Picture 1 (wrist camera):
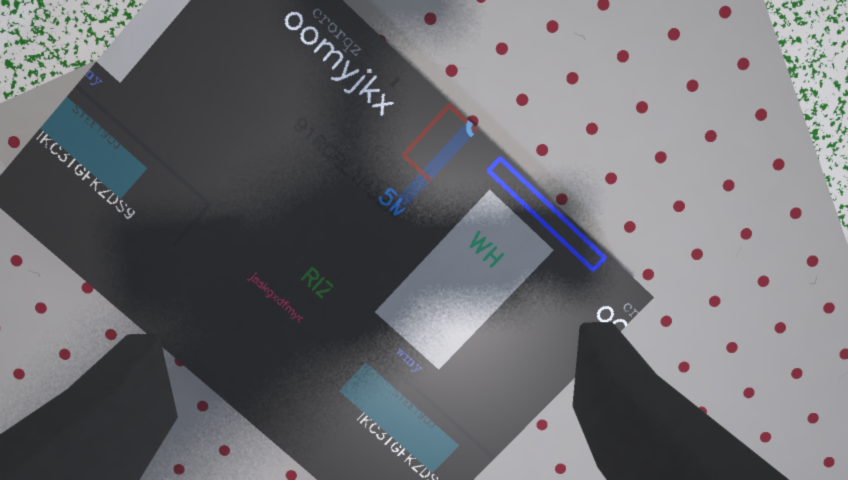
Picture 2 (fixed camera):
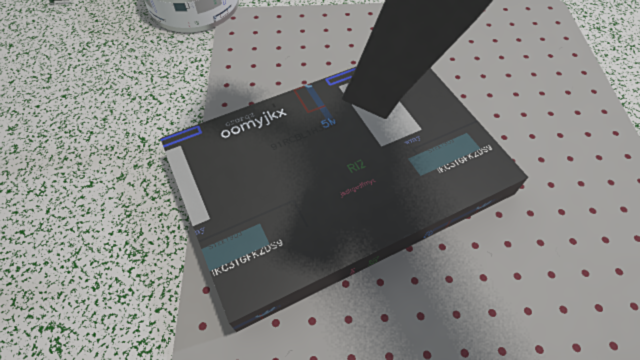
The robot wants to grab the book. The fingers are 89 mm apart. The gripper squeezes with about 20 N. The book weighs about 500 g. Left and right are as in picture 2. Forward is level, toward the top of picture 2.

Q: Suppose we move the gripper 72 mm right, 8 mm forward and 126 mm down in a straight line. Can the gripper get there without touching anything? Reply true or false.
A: false
